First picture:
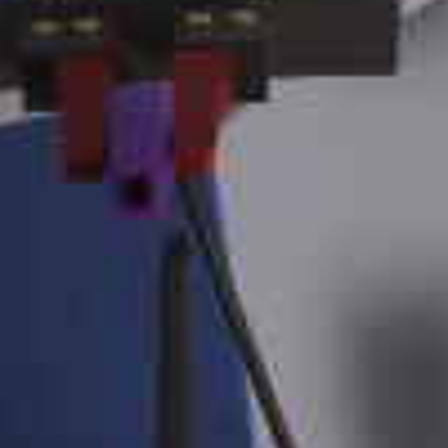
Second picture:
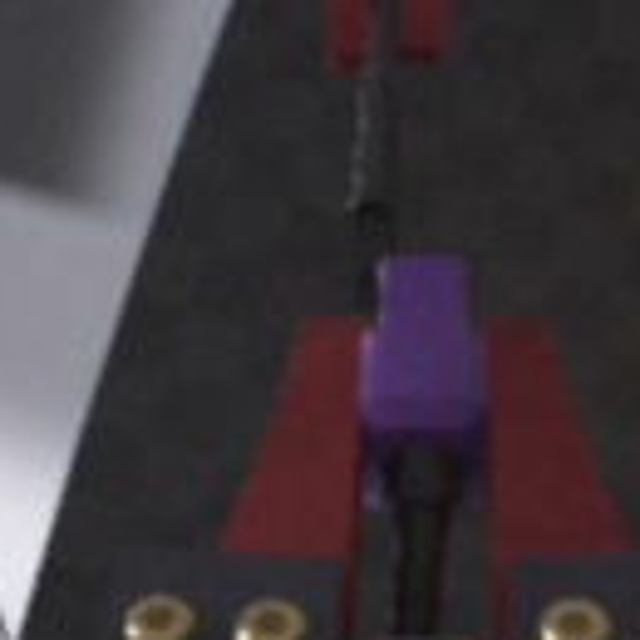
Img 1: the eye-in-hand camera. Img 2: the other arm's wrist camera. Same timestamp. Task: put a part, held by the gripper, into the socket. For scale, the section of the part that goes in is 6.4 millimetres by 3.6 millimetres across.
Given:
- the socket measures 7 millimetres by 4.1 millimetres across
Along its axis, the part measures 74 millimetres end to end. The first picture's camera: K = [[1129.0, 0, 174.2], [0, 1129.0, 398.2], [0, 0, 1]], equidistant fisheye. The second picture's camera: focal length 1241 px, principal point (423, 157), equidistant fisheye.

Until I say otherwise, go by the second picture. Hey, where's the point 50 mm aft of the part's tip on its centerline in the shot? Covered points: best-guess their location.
(383, 86)

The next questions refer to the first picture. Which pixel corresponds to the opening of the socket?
(136, 191)

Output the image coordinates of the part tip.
(176, 248)

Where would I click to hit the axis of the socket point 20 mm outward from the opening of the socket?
(131, 265)

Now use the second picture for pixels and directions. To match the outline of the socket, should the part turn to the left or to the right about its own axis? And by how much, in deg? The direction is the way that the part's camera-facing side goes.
right, 4°

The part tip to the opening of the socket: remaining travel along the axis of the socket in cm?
0.9 cm

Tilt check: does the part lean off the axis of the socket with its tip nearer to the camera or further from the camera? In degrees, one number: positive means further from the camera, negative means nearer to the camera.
0

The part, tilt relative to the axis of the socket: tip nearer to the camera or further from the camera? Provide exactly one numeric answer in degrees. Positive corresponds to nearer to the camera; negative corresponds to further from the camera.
0

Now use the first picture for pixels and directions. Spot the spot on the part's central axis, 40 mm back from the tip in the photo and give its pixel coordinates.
(175, 430)

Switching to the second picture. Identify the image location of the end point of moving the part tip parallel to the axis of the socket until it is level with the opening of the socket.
(367, 336)

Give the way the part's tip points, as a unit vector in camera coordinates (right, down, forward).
[0.00, 0.50, -0.86]

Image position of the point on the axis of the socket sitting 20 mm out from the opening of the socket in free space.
(423, 198)

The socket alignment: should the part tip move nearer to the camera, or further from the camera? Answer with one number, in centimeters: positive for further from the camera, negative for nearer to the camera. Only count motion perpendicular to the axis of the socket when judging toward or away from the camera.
-0.5

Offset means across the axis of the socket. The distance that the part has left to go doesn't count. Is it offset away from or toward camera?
Away

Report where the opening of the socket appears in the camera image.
(423, 300)

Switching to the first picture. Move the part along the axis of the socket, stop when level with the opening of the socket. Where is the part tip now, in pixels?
(176, 217)

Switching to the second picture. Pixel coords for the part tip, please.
(370, 287)

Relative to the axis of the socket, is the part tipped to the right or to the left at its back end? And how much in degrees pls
0°
